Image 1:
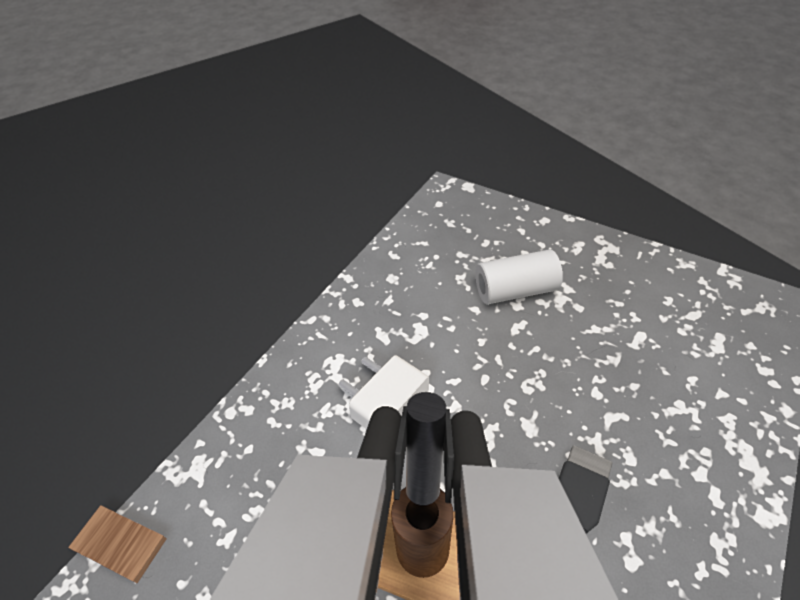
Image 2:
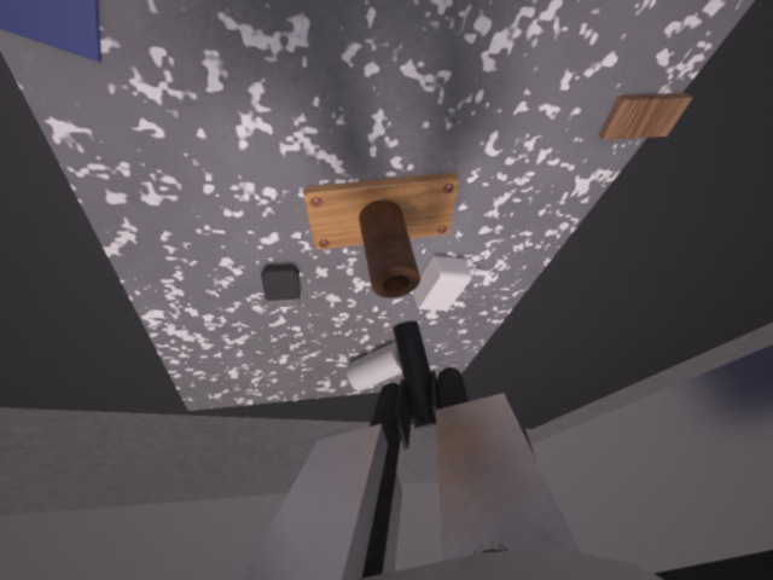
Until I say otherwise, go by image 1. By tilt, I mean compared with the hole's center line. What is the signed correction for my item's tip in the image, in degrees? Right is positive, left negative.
2°

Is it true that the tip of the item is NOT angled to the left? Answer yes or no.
no

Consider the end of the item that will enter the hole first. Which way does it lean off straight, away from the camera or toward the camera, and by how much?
Toward the camera, 12°
